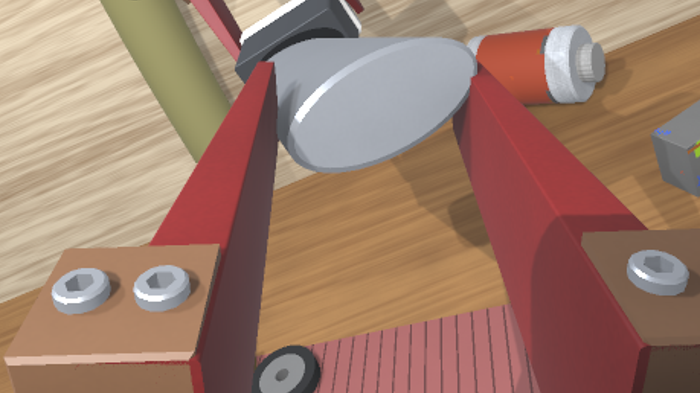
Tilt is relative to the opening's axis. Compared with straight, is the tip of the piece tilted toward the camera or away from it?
The tip is tilted 20° away from the camera.
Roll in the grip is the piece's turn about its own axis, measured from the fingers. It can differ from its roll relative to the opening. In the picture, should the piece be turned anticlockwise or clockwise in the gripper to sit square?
clockwise
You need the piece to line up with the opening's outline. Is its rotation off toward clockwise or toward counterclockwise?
It's off toward clockwise.
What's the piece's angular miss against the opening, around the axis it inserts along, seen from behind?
8 degrees clockwise
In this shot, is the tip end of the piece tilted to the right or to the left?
It's tilted to the left.
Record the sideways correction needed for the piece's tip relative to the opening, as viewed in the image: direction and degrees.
Right, 8°
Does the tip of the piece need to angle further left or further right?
Further right
